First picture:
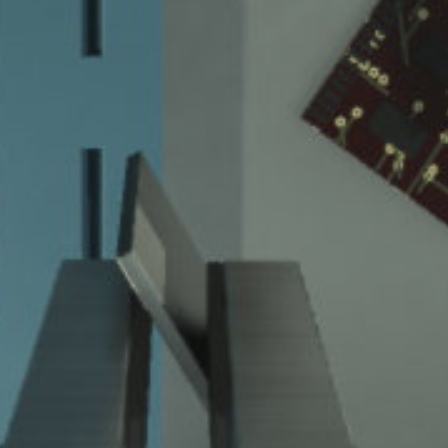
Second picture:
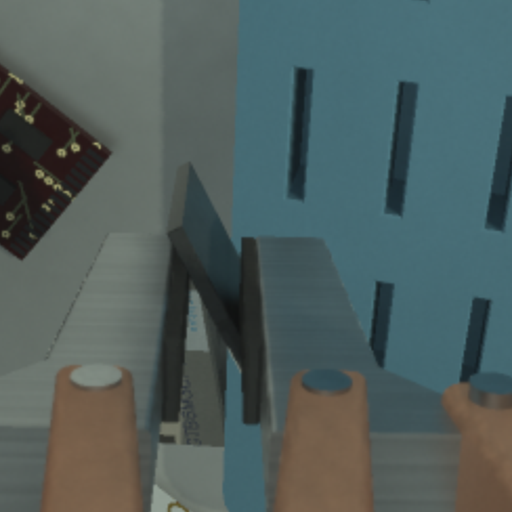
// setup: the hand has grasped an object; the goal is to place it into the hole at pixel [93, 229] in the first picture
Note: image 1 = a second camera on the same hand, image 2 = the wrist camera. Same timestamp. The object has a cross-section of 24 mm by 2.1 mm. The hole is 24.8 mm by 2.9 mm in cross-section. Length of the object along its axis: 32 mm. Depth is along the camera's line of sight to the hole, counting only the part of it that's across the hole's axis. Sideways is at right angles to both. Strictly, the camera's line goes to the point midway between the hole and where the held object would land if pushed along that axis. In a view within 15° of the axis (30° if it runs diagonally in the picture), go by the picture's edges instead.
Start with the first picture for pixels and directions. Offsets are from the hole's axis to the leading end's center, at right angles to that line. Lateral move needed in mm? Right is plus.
-6.5 mm

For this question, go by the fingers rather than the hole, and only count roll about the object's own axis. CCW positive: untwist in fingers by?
-28°

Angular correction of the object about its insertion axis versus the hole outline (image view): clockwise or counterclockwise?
clockwise

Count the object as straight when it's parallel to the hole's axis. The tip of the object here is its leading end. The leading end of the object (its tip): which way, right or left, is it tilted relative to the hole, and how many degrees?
Right, 14°

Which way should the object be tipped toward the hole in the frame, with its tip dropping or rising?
dropping

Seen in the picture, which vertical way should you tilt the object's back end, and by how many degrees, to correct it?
Up, 15°

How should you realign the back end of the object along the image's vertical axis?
Tilt it up

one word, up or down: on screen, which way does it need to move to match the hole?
down
